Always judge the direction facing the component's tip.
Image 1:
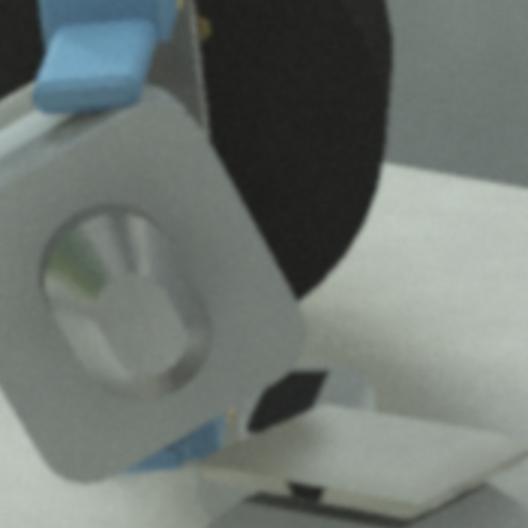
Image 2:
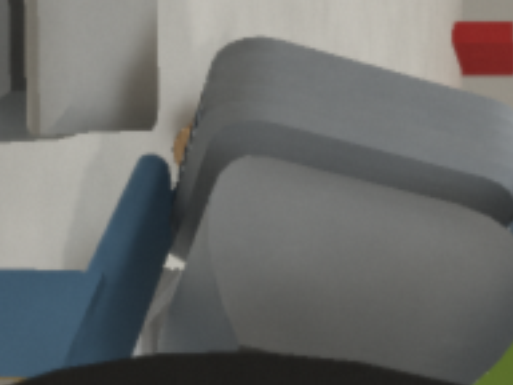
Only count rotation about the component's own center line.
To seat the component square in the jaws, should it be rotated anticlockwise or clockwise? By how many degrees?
Clockwise, 21 deg
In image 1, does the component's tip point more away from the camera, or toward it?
Toward
